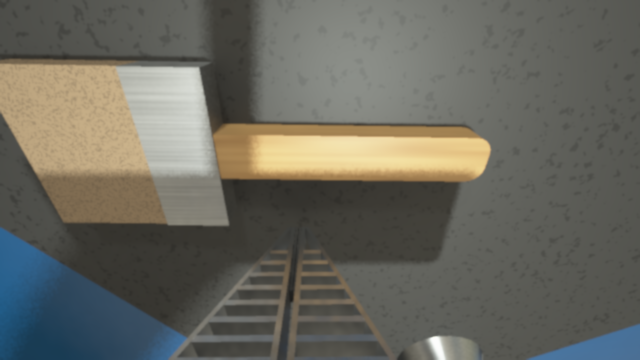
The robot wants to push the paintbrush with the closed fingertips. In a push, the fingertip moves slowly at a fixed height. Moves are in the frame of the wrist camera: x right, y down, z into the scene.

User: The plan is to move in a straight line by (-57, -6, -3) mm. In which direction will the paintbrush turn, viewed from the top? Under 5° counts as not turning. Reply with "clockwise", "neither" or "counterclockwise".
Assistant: neither

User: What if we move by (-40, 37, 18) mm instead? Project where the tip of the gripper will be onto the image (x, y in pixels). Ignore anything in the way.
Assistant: (226, 296)
